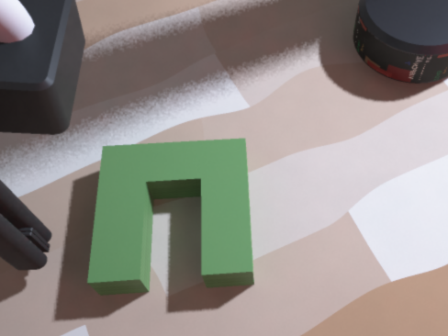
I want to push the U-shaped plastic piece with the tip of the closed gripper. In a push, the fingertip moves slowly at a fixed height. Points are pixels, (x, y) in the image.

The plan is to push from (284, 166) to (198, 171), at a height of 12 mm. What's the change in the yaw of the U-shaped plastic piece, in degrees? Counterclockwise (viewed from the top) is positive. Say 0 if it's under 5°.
15

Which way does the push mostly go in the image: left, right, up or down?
left
